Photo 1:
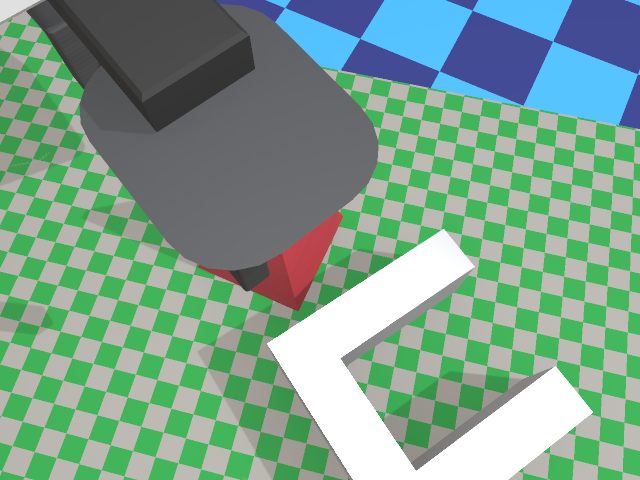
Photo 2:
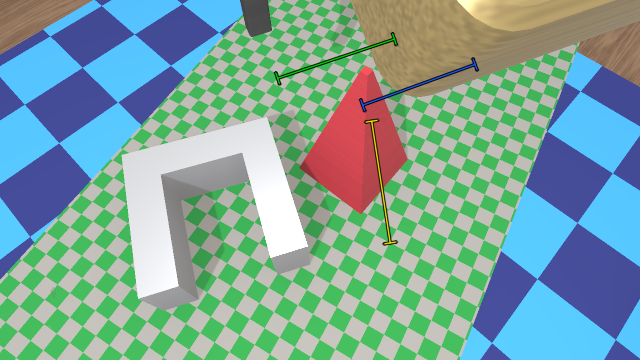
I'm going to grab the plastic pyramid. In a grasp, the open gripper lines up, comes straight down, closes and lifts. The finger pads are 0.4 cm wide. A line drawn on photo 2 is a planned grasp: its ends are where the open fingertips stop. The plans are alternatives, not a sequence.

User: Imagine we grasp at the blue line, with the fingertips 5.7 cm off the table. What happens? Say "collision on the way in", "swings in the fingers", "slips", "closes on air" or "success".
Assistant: collision on the way in

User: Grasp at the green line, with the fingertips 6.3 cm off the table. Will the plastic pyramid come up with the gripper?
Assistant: No
